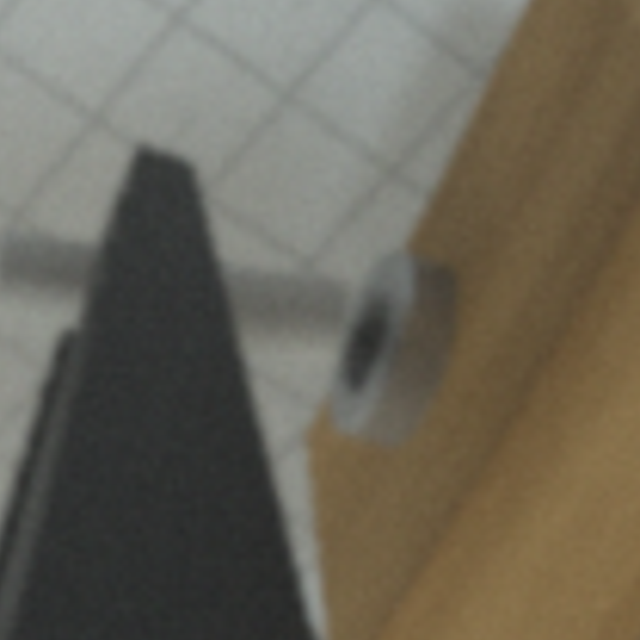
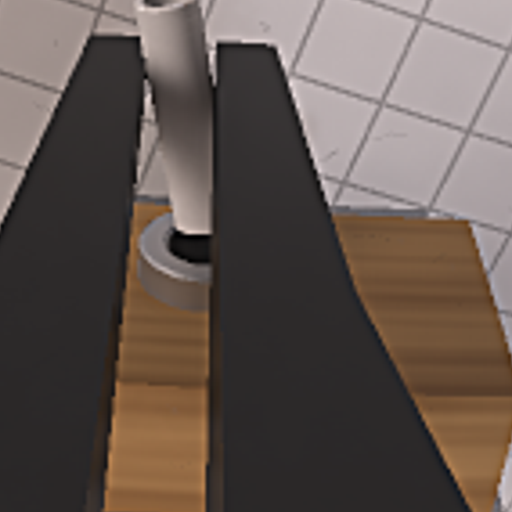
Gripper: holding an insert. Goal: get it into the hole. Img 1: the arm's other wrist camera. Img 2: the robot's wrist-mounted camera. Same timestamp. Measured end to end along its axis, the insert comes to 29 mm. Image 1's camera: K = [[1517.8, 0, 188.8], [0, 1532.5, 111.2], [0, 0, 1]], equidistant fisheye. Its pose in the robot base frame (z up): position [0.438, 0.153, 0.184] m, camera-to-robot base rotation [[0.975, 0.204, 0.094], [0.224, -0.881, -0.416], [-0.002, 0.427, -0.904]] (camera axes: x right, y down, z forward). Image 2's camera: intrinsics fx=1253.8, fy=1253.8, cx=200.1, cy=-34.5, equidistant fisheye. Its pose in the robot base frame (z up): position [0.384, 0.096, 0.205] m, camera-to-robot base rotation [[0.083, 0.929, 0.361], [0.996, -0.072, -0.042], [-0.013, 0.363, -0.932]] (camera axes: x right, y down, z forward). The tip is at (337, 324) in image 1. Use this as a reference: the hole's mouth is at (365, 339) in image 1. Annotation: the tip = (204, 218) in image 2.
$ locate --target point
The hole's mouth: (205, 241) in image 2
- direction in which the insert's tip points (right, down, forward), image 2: [0.15, 0.93, 0.33]

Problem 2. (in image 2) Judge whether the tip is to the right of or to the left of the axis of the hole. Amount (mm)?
0.3 mm left

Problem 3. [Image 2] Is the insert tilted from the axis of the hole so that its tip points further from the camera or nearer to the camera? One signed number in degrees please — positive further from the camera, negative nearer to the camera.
-1
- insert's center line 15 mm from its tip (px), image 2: (185, 108)
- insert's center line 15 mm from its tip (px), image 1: (161, 298)
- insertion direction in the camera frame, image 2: [-0.06, 0.93, 0.36]
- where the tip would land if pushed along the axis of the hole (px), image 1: (362, 332)

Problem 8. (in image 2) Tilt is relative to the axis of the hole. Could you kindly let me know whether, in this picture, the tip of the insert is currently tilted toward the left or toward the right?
The tip is tilted toward the right.
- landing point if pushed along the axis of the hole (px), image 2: (203, 234)
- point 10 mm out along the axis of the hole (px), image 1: (255, 303)

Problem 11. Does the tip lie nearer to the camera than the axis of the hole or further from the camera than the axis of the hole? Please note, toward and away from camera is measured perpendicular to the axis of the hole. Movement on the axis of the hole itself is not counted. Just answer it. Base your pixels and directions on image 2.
further

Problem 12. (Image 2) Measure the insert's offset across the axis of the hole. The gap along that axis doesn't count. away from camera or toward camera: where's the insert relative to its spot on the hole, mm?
away from camera, 1.5 mm
